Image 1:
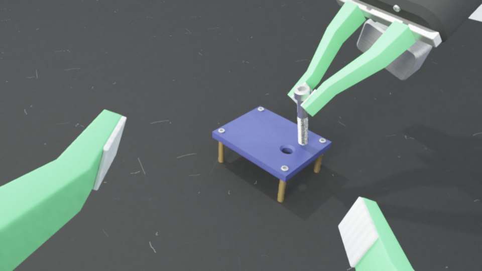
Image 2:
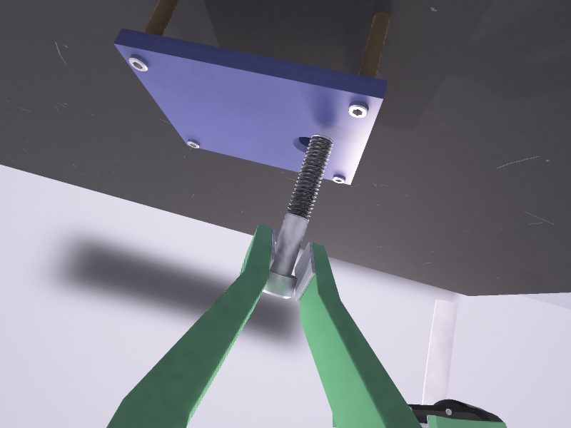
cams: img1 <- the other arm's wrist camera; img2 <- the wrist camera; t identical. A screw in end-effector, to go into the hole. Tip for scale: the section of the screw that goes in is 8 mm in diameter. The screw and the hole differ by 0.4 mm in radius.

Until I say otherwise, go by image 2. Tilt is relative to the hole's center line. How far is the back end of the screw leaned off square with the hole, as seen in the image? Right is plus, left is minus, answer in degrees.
-2°

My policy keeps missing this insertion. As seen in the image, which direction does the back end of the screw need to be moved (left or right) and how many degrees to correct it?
Right, 2 degrees

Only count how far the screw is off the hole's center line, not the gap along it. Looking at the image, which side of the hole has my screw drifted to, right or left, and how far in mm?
Right, 3.9 mm

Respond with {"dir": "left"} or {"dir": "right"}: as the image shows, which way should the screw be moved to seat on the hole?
{"dir": "left"}

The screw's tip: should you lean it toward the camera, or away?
away

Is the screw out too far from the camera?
No

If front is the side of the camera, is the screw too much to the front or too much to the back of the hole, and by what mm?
Too much to the front, 13.7 mm.
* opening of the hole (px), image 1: [287, 149]
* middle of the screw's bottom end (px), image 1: [303, 141]
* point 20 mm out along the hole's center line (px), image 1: [290, 128]
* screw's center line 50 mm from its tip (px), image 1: [302, 90]
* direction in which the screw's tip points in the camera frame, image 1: [0.12, 0.75, 0.64]
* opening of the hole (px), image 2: [309, 146]
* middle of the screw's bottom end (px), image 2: [322, 139]
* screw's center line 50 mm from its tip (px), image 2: [274, 287]
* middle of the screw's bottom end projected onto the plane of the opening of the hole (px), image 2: [325, 130]
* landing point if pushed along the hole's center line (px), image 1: [302, 145]

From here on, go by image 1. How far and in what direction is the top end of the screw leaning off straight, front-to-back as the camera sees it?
7° toward the camera
